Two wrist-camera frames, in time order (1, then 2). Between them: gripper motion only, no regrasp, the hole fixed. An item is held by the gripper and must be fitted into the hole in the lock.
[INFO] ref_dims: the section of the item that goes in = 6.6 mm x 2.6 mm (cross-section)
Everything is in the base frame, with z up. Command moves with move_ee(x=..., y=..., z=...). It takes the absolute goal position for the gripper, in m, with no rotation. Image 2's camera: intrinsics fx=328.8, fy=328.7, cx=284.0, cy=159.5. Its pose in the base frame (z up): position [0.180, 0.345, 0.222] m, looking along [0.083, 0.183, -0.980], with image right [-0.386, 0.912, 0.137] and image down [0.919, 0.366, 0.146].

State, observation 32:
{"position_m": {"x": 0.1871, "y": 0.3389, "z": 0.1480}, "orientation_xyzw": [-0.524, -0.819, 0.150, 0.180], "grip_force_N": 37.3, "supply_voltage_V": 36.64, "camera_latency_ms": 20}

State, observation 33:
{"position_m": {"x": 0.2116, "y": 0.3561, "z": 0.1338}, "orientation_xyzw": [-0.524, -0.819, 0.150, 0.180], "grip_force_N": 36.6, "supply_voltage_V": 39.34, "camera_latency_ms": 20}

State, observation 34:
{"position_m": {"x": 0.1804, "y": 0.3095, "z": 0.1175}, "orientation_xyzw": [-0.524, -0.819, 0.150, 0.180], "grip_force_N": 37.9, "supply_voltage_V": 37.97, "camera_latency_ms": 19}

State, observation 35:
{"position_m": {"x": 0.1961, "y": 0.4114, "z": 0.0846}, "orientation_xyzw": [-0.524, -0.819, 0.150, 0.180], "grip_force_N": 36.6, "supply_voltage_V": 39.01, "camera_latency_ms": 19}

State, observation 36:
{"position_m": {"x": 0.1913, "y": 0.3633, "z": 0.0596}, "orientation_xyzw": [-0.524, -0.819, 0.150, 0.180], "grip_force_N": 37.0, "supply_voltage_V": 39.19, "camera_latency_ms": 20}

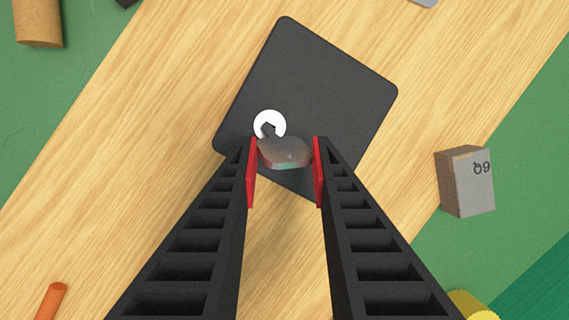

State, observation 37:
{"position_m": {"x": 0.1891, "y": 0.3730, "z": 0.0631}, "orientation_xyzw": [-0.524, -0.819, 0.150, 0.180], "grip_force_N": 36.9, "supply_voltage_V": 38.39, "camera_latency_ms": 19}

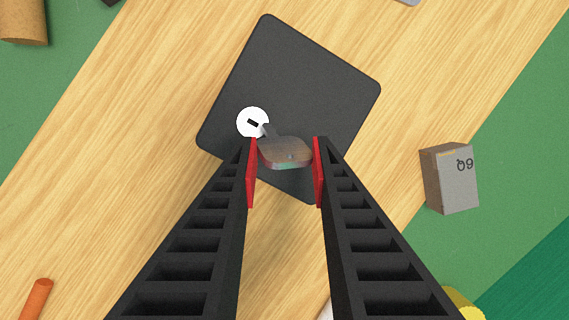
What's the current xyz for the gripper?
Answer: {"x": 0.1891, "y": 0.3730, "z": 0.0631}

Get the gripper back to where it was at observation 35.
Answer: move_ee(x=0.1961, y=0.4114, z=0.0846)

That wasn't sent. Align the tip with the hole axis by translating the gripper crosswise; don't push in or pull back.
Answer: move_ee(x=0.1913, y=0.3668, z=0.0631)
